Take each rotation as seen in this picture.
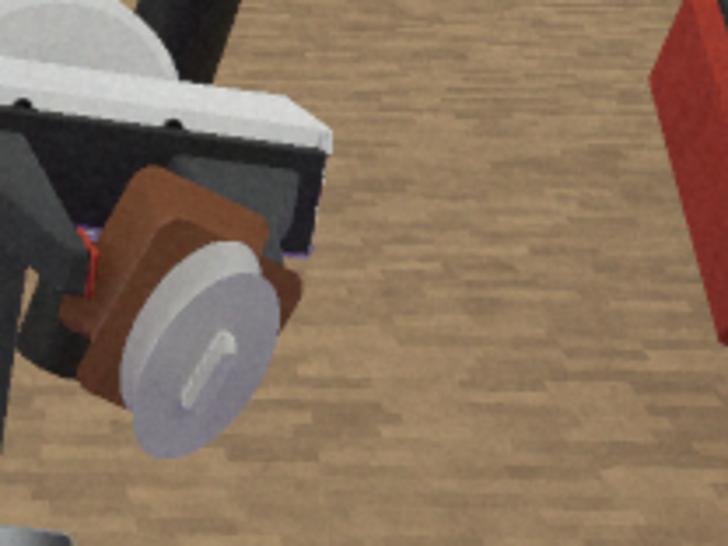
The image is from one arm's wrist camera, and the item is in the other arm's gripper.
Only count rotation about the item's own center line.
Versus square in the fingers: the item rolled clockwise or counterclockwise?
clockwise
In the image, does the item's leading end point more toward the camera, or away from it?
toward
